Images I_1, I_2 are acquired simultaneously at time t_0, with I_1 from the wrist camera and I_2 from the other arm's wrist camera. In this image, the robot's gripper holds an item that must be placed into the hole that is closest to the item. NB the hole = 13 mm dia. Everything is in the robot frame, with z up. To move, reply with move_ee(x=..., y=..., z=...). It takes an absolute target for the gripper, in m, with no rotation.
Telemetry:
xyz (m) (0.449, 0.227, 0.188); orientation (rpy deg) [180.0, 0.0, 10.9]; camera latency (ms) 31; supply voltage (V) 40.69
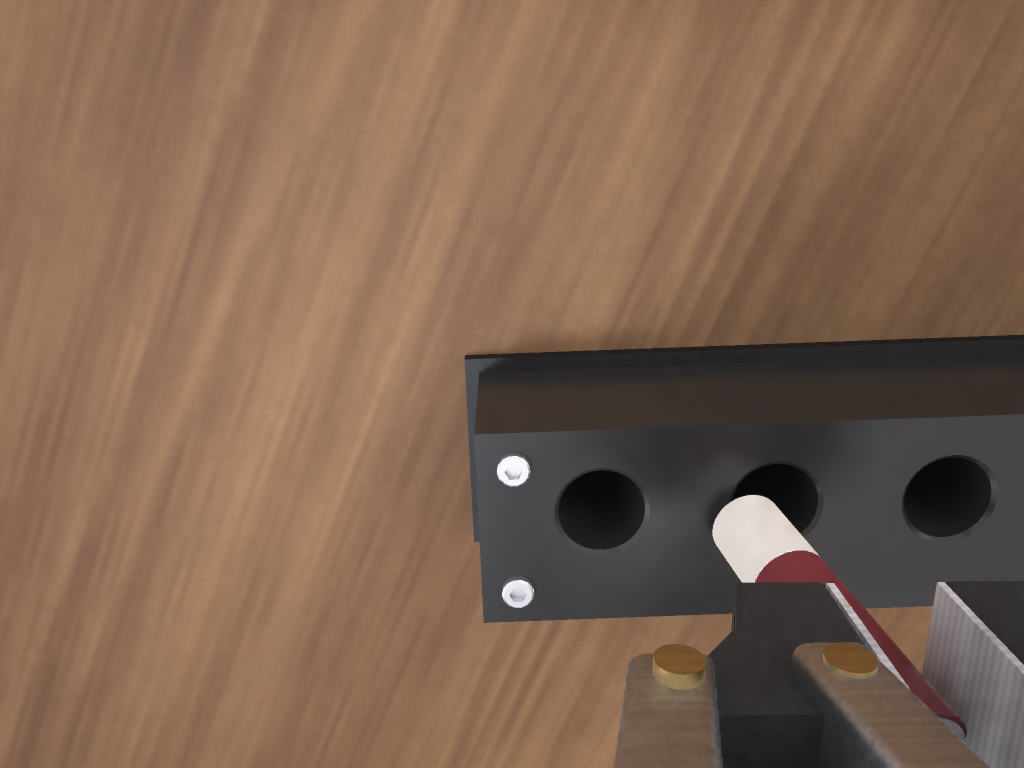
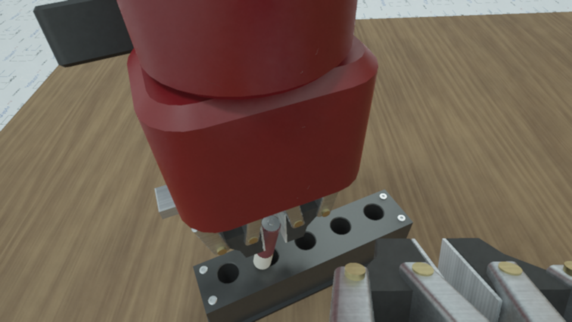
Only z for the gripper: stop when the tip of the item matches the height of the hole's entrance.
move_ee(x=0.449, y=0.227, z=0.187)
